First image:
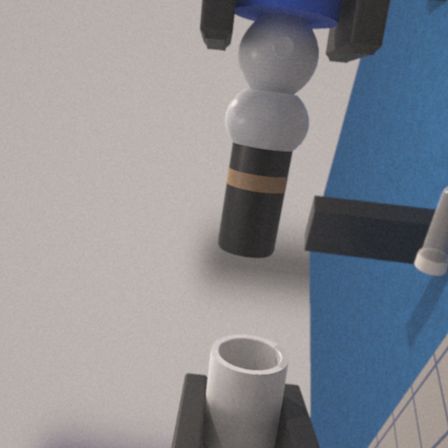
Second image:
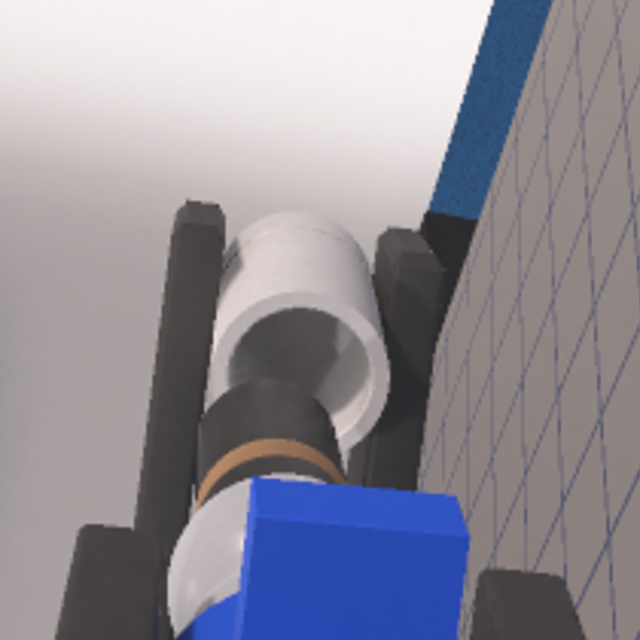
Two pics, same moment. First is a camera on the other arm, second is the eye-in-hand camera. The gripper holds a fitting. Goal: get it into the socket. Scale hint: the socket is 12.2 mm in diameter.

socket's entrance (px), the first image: (249, 353)
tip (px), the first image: (245, 248)
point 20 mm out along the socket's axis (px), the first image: (262, 257)
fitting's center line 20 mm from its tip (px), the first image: (263, 141)
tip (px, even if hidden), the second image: (265, 445)
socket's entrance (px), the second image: (300, 377)
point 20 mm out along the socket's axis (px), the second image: (305, 470)
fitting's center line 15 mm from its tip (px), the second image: (276, 532)
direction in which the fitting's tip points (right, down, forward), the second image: [-0.02, -0.16, 0.99]
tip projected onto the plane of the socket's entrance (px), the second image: (264, 352)
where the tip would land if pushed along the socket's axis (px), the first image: (233, 346)
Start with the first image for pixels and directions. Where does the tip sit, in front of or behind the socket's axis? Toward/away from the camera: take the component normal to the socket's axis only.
behind
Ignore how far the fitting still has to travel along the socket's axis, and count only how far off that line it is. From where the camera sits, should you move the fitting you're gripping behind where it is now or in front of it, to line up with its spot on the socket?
In front
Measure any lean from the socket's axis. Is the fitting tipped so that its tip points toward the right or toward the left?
Its tip points toward the left.
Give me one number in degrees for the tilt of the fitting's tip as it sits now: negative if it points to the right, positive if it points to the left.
+2°
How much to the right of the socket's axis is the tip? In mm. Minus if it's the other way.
-3.4
